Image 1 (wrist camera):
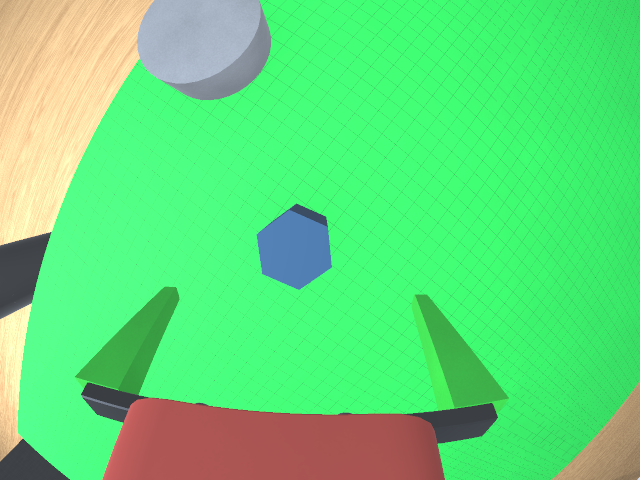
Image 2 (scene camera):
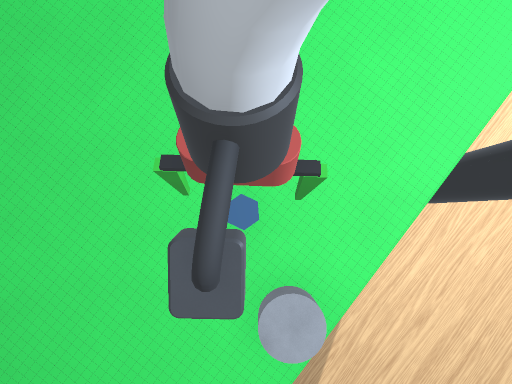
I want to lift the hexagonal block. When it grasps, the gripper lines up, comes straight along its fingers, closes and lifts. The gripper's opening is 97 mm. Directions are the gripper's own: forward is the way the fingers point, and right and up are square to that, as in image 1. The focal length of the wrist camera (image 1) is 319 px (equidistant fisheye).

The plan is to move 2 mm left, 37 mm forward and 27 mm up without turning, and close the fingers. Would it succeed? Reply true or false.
false

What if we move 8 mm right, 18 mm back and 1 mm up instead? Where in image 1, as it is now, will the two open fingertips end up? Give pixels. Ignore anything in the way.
[179, 321] and [442, 328]

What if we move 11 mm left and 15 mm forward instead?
[168, 270] and [380, 277]

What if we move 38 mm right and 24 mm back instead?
[257, 343] and [515, 336]

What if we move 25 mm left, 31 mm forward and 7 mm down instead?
[160, 263] and [346, 269]

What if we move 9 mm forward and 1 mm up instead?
[184, 277] and [408, 284]

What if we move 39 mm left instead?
[106, 285] and [316, 299]

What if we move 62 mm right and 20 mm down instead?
[325, 334] and [518, 325]
